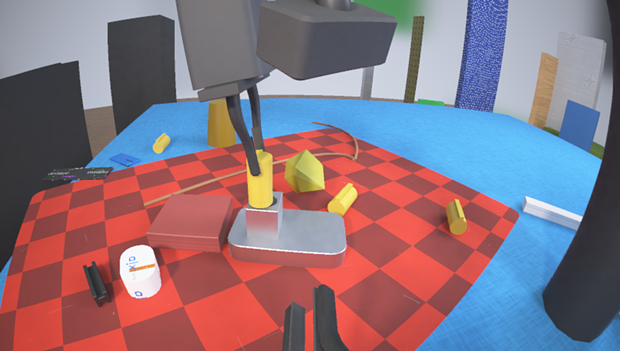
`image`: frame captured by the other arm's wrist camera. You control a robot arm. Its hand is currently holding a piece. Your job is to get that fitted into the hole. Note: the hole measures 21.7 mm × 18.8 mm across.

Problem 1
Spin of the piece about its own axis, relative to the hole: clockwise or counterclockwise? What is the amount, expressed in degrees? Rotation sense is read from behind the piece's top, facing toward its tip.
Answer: Counterclockwise, 10°

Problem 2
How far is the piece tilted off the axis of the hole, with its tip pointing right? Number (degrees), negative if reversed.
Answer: 1

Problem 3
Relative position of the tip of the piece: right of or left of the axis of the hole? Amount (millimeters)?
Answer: Left, 3 mm

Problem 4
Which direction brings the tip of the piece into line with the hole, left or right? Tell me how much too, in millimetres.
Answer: Right, 3 mm
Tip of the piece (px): [260, 201]
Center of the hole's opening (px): [264, 200]
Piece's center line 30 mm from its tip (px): [259, 165]
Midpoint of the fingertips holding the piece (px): [259, 167]
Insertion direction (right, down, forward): [-0.06, 0.89, 0.45]
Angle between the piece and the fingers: 12°
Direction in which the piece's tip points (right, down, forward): [-0.06, 0.86, 0.51]
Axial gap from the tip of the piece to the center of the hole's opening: 1 mm
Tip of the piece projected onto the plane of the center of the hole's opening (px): [260, 202]
